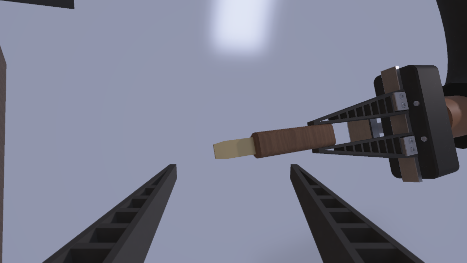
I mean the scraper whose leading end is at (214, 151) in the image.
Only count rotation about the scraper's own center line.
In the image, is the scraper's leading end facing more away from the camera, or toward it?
Toward
